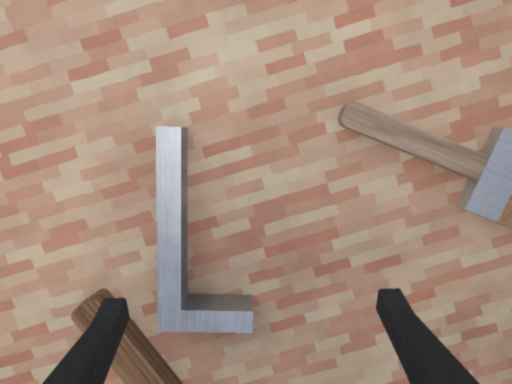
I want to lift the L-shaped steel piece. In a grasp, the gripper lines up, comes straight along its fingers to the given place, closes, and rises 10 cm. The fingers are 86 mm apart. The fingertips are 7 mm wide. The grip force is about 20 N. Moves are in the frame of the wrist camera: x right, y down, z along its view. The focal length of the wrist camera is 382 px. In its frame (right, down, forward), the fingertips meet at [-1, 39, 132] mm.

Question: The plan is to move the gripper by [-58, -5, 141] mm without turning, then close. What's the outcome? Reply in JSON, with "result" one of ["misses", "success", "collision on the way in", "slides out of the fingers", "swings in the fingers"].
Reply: {"result": "success"}

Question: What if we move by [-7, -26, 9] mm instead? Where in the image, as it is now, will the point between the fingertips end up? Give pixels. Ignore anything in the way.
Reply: [235, 227]

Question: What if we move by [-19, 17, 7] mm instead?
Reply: [200, 346]

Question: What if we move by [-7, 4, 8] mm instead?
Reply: [234, 308]

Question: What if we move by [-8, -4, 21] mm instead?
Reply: [233, 277]

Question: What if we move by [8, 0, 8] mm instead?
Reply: [276, 296]

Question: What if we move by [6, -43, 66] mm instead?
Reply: [265, 183]

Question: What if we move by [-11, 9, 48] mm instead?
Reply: [229, 292]

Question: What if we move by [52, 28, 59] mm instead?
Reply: [358, 325]
